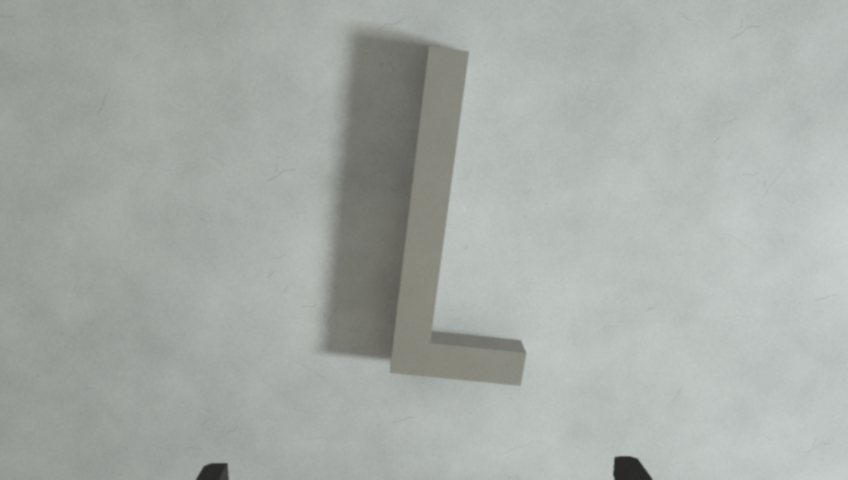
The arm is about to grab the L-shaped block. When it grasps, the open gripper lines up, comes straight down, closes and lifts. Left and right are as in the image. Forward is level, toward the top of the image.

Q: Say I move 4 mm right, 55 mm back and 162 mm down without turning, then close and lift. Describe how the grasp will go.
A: A finger hits the L-shaped block on the way in.

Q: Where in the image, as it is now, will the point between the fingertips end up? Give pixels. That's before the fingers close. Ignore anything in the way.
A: (420, 369)

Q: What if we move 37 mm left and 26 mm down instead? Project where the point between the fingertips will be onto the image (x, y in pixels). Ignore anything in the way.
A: (256, 406)

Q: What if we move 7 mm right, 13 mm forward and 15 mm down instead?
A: (454, 369)
